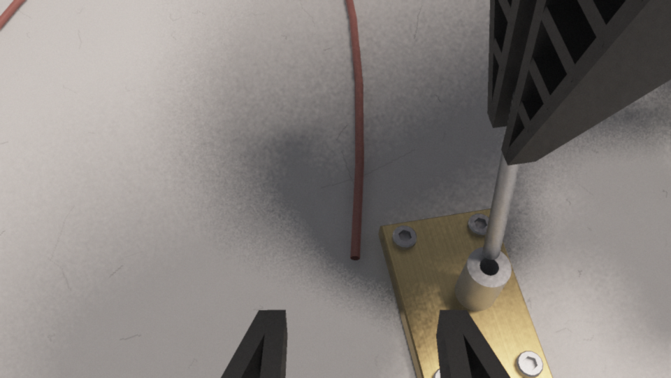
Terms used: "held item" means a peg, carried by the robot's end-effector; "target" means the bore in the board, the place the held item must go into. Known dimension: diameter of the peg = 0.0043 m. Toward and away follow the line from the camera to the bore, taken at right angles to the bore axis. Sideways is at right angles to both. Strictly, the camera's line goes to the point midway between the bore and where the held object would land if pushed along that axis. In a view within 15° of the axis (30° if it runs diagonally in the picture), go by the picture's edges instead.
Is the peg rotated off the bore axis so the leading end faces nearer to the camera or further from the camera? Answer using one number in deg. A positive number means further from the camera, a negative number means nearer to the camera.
-3.6
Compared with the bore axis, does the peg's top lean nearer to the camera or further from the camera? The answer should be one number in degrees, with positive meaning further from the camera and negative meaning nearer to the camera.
3.6
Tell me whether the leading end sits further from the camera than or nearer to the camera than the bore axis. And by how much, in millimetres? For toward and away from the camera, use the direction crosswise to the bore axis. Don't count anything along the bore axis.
2.8 mm further
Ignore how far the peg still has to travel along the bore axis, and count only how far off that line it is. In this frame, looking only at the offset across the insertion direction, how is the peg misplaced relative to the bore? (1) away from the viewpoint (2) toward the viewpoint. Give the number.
1
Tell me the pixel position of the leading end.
(490, 253)
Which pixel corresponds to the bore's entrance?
(489, 266)
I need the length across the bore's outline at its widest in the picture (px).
20
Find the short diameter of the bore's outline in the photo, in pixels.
17
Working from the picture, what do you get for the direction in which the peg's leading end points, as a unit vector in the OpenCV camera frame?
[0.05, 0.64, 0.77]
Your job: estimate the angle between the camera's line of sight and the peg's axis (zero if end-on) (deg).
35.4
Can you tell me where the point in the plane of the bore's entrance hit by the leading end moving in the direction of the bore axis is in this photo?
(489, 255)
